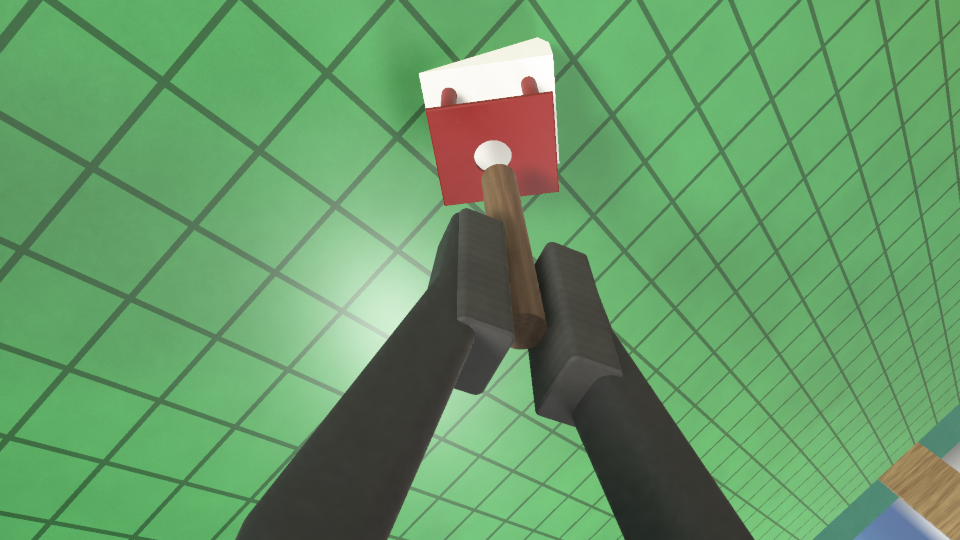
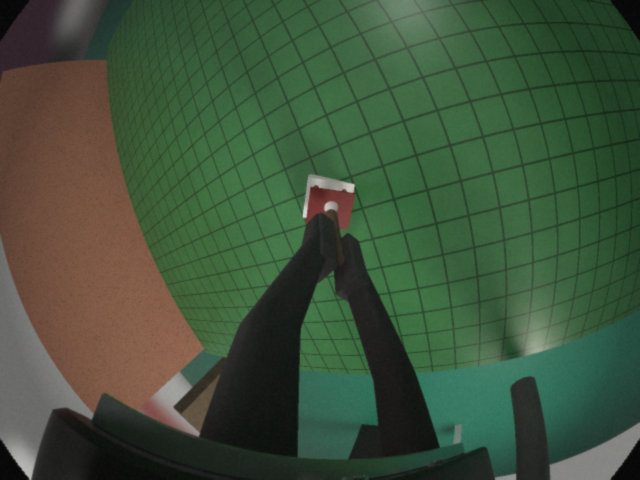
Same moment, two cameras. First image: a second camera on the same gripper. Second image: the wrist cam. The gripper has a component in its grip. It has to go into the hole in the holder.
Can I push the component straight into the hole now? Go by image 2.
No. Tilt the component's tail end 2° right, pivoting on its tip. Shift the component 1.4 mm right. Then push it straight in.
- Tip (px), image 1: (498, 179)
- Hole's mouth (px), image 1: (493, 157)
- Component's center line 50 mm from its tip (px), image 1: (516, 290)
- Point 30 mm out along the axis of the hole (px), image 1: (497, 211)
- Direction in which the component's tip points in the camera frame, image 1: [-0.05, -0.60, 0.80]
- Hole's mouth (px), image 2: (331, 207)
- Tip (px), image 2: (331, 215)
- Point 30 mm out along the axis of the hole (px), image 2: (334, 221)
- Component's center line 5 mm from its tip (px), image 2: (331, 217)
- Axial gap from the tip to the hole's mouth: 14.9 mm
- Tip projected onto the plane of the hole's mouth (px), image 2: (329, 208)
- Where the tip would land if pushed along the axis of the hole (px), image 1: (496, 154)
